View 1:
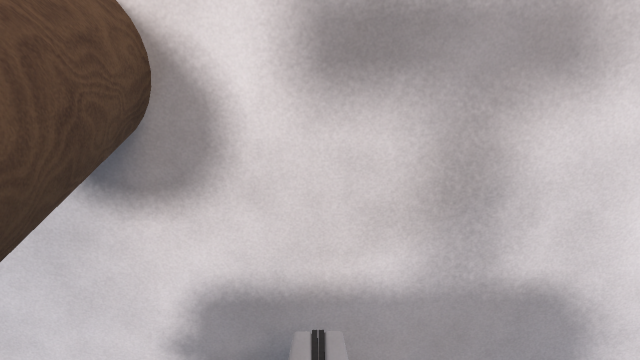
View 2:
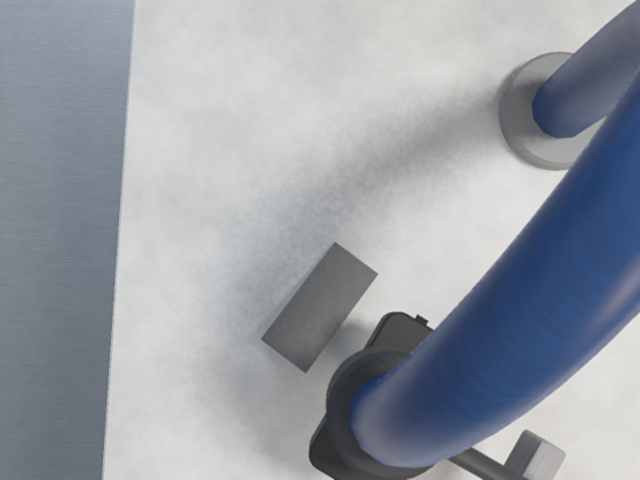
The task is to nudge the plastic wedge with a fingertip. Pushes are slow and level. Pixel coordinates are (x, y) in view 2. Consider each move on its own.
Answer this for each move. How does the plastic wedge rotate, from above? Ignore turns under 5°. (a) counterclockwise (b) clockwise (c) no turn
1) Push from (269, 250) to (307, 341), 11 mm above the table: a
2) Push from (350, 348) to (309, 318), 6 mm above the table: c
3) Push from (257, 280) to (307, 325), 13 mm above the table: a
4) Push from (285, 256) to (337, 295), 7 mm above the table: b
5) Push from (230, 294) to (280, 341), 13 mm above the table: a
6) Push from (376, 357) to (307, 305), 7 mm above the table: a
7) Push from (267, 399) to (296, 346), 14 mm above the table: c
